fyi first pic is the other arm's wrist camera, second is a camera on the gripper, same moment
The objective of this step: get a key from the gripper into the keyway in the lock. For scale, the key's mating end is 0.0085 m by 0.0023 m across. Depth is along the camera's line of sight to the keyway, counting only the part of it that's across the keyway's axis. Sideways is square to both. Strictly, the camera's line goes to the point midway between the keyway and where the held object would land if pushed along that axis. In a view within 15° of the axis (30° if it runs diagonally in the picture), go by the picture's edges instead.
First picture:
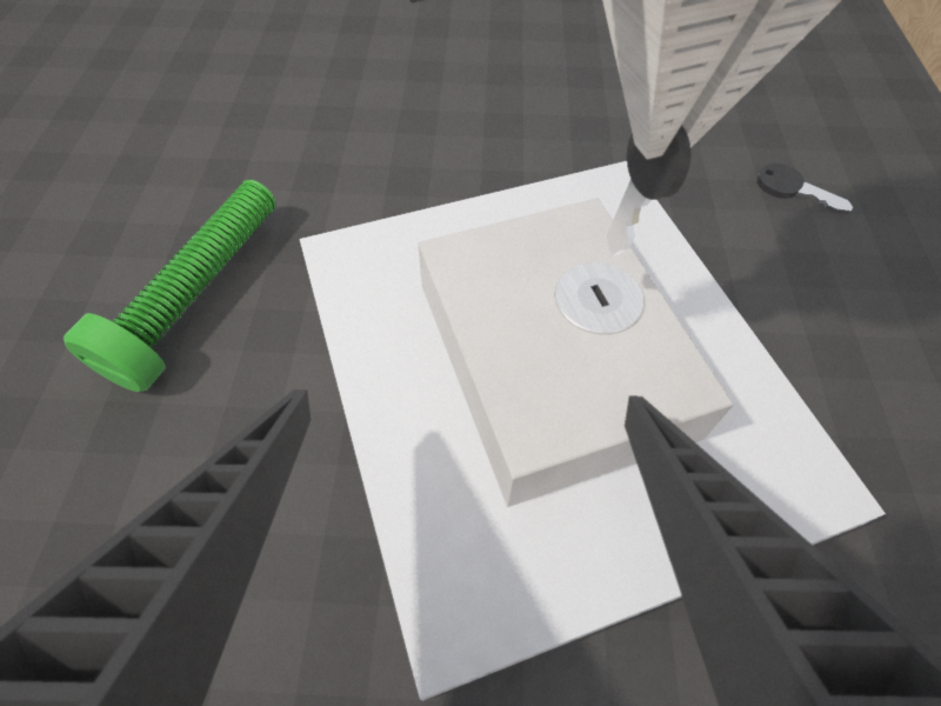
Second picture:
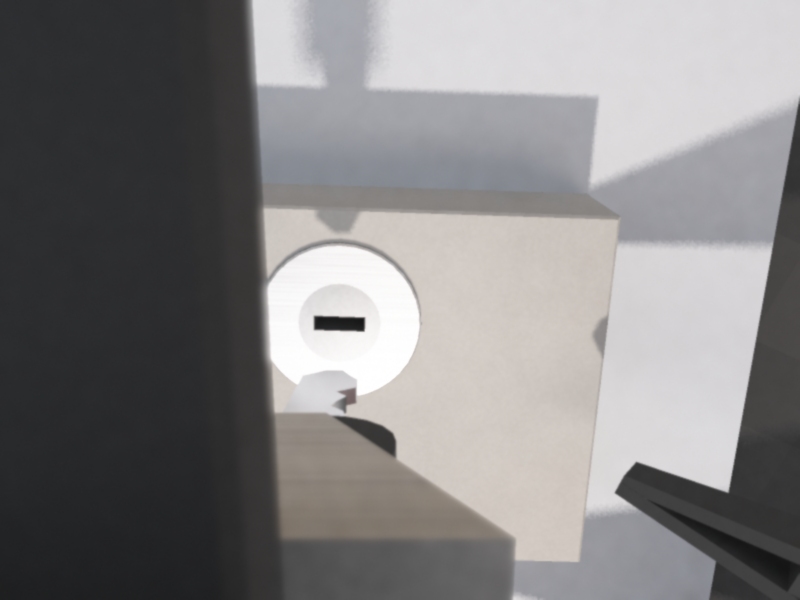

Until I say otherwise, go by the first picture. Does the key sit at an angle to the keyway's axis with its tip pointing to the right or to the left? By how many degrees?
5 degrees left
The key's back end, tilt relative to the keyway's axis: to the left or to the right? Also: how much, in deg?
5 degrees right
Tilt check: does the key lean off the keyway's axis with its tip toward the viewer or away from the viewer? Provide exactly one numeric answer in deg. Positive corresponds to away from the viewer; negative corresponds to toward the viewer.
-5
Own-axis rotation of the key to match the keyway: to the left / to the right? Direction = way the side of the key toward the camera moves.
left
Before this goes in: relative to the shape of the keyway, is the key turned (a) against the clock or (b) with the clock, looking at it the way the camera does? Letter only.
a
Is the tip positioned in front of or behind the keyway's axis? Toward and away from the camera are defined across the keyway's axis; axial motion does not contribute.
in front
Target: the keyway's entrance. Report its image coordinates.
(599, 295)
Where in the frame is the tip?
(613, 251)
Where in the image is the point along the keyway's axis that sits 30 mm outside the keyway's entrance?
(621, 229)
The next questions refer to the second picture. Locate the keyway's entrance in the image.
(339, 323)
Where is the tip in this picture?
(334, 377)
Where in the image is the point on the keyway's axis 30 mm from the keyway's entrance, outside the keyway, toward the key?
(322, 393)
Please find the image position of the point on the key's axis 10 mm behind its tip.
(327, 396)
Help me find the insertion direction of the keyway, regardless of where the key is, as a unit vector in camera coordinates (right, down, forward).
[0.00, -0.29, 0.96]
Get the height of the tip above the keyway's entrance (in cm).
2.2
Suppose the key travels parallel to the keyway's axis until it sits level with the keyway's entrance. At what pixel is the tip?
(345, 328)
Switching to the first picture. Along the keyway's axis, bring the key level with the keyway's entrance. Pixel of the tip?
(598, 298)
